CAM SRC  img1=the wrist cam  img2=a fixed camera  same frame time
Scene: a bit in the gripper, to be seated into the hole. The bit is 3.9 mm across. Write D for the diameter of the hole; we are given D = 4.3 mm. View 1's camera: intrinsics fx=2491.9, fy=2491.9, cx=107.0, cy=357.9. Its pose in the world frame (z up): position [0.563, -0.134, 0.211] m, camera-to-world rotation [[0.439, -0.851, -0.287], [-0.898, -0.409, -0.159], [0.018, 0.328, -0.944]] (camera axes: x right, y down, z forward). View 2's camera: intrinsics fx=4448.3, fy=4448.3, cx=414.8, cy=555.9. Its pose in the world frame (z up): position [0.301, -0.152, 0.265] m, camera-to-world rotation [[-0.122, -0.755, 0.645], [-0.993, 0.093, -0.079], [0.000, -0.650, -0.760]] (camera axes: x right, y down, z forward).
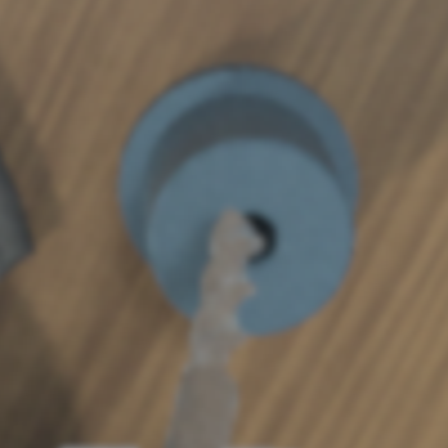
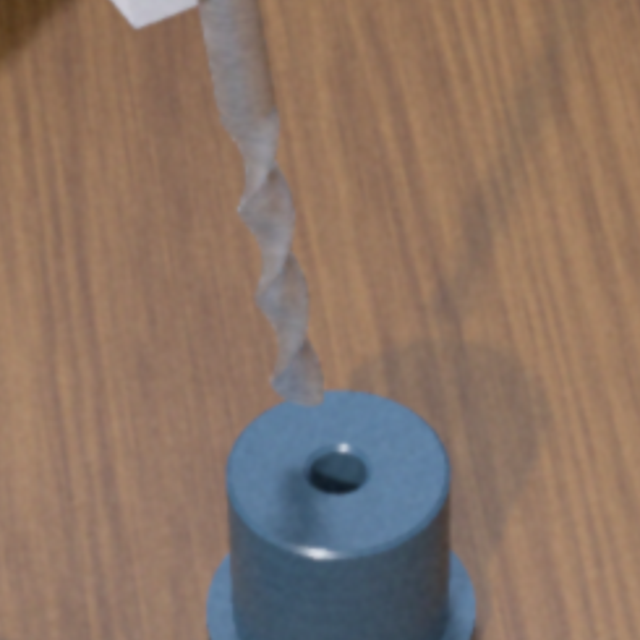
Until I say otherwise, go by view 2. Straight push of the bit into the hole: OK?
No. Tilt the bit's tail end 5° right and 6° away from the camera, pivoting on its leading end. Move the bit 3 mm right and 2 mm toward the camera. Then slide it straight in.
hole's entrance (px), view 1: (252, 240)
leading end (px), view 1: (239, 230)
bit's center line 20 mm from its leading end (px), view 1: (221, 321)
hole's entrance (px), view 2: (338, 469)
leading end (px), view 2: (299, 394)
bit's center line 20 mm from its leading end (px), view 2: (268, 222)
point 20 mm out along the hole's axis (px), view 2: (334, 280)
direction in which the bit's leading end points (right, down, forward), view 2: [0.09, 0.56, 0.82]
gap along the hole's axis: 7 mm
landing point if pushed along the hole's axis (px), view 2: (300, 454)
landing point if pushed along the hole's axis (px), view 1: (234, 207)
